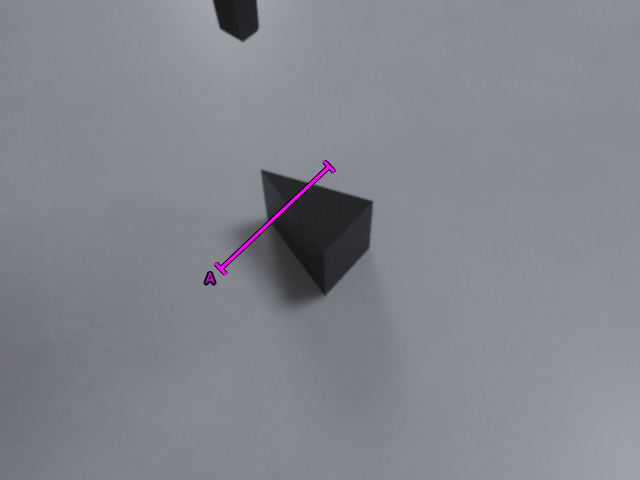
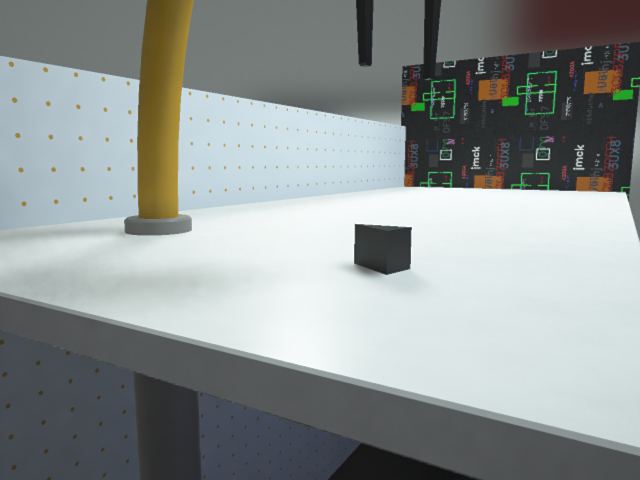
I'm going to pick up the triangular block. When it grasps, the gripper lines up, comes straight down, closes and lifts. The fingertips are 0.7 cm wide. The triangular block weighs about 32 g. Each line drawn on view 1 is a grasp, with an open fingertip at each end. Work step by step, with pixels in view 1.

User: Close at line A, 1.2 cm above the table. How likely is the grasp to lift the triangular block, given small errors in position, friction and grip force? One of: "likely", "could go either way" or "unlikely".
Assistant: Open fingertips: [220, 268] and [329, 166]
Way in: clear.
The fingers overlap it by 2.6 cm from their tips.
Width at the pads: 0.8 cm
Once gripped, the pads press on it about 20° from head-on.
Weight: about 32 g
Center of mass: [319, 230], 2.5 cm horizontally from the middle of where it's gripped
The pads can hold that.
Answer: likely
